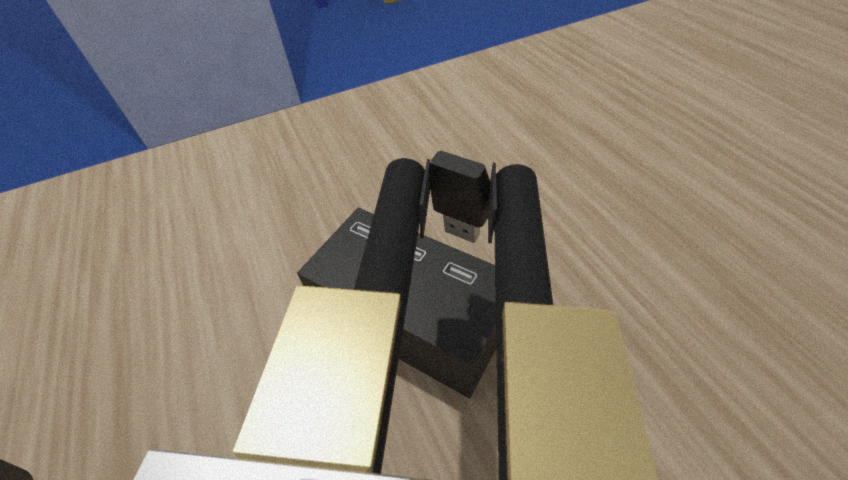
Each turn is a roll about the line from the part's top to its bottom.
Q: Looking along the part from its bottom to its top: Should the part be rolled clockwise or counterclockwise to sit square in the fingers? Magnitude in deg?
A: clockwise, 24°

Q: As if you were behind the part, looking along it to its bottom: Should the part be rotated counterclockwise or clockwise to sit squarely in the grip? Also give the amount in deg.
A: counterclockwise, 24°

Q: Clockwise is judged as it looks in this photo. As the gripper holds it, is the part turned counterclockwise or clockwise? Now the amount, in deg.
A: clockwise, 24°
